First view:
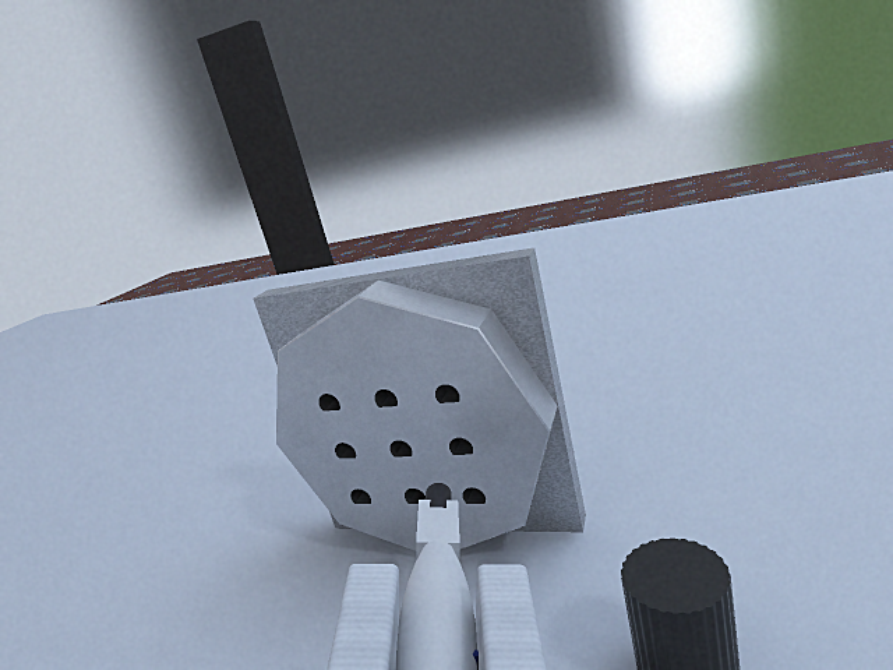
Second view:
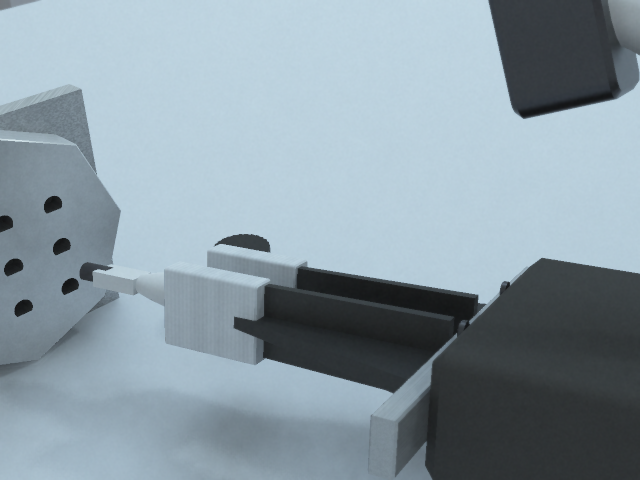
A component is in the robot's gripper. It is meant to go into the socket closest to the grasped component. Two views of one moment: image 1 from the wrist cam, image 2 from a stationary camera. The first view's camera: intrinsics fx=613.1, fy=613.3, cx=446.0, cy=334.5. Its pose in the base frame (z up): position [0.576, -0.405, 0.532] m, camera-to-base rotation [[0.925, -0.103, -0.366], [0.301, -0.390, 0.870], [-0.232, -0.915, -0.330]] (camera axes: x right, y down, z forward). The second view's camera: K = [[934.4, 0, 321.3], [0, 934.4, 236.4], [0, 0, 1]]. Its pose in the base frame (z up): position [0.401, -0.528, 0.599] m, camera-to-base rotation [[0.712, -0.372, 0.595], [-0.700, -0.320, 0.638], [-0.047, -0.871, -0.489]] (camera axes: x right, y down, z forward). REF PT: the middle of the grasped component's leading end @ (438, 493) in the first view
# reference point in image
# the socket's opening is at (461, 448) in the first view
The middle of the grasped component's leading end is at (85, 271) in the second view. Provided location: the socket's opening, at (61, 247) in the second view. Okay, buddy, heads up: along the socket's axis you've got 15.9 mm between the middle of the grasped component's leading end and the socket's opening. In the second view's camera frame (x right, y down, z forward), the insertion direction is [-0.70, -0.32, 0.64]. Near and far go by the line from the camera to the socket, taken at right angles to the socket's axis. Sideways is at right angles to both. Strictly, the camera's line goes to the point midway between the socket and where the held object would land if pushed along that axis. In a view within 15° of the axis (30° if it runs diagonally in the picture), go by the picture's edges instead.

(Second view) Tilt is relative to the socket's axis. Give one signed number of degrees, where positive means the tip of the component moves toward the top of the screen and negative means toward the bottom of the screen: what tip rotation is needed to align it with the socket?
16
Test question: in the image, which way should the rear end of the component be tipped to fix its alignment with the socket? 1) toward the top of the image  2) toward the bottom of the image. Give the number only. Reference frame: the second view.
2
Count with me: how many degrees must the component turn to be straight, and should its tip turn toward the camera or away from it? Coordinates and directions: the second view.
10 degrees, away from the camera.
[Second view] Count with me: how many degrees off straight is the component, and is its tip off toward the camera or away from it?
10 degrees, toward the camera.
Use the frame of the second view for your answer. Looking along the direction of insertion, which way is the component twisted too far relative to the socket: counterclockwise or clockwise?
clockwise
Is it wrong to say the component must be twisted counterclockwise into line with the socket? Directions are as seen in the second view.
No
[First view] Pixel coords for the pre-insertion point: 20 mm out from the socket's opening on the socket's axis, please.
(436, 497)
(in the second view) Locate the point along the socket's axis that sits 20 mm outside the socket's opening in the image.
(95, 268)
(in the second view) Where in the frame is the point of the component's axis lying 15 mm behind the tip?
(124, 279)
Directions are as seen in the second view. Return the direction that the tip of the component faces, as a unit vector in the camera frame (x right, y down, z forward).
[-0.89, -0.15, 0.43]
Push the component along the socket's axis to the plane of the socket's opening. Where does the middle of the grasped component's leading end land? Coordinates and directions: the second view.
(59, 254)
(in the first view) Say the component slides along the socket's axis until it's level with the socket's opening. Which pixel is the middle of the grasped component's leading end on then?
(457, 455)
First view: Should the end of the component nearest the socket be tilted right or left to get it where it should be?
right
